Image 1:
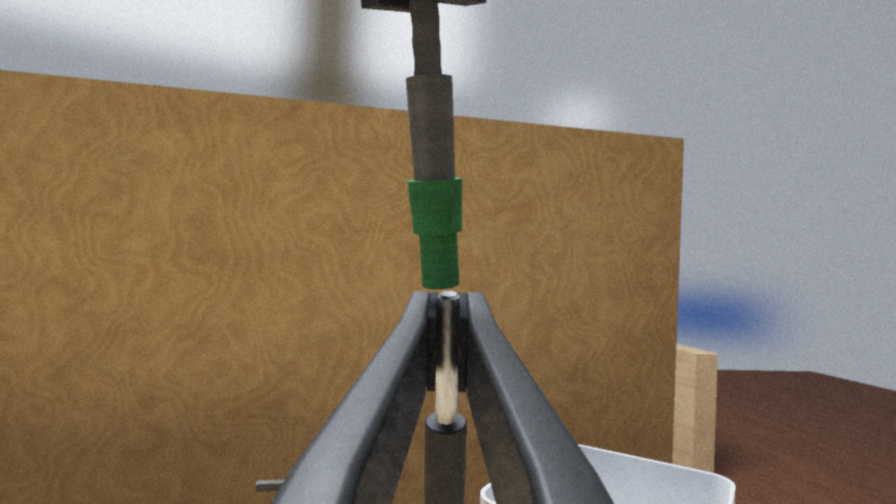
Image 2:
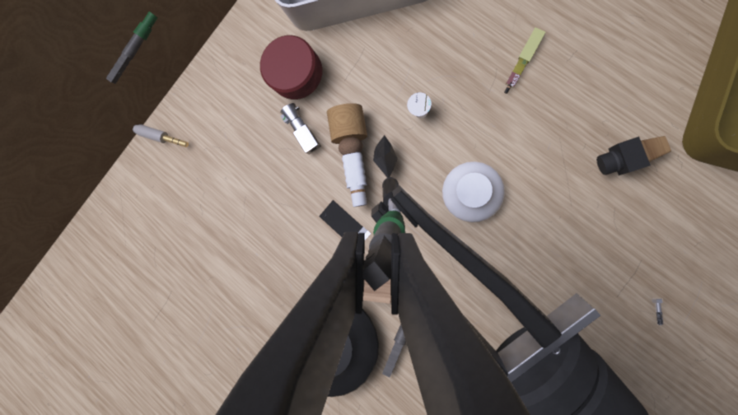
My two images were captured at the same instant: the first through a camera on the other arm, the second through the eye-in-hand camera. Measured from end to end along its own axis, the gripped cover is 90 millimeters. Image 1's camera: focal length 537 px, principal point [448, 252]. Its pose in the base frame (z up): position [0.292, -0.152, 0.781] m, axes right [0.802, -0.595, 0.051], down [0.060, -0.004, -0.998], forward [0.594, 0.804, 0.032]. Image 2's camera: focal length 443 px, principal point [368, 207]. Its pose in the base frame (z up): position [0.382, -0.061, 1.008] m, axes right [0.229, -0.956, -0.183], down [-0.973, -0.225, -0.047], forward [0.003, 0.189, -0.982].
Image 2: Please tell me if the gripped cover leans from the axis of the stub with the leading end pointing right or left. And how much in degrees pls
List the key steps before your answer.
Leading end at [393, 219]
50 mm back along its center line: [385, 244]
If it were straight, that would be at [397, 245]
The difference has a component of 11.9 px left
At about 2.4 px/mm, that's 11.9 / 2.4 = 5.0 mm
Its back end leans asin(5.0 / 50) = 6° that way, so its leading end points right
Answer: 6° right
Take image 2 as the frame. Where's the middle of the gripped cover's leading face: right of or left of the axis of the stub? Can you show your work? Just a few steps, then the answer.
Leading end at [393, 219], stub at [395, 214]
Gap along the axis ≈ 2.8 mm
Pushed straight on, it lands at [393, 218]
Its miss has a component of 1.8 px left
Scale that way ≈ 1.88 px/mm
Offset = 1.8 / 1.88 = 1.0 mm
Answer: Left
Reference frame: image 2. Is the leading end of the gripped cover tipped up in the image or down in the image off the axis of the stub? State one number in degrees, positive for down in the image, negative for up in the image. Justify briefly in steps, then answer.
Leading end at [393, 219]
50 mm back along its center line: [385, 244]
If it were straight, that would be at [397, 245]
The difference has a component of 0.2 px up in the image
At about 2.32 px/mm, that's 0.2 / 2.32 = 0.1 mm
Its back end leans asin(0.1 / 50) = 0° that way
Answer: 0
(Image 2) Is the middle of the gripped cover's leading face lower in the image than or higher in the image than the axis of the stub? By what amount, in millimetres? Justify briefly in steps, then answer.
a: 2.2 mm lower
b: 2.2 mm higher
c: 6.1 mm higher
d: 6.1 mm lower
Leading end at [393, 219], stub at [395, 214]
Gap along the axis ≈ 2.8 mm
Pushed straight on, it lands at [393, 218]
Its miss has a component of 4.0 px down in the image
Scale that way ≈ 1.84 px/mm
Offset = 4.0 / 1.84 = 2.2 mm
Answer: a
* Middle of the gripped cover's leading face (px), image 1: [440, 285]
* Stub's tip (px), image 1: [448, 293]
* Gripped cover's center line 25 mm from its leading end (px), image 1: [435, 195]
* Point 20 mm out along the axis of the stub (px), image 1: [449, 223]
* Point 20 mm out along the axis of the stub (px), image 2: [396, 222]
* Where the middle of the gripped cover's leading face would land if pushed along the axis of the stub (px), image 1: [440, 294]
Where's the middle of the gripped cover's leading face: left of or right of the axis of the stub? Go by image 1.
Left
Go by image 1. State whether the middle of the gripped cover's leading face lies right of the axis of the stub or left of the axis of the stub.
Left
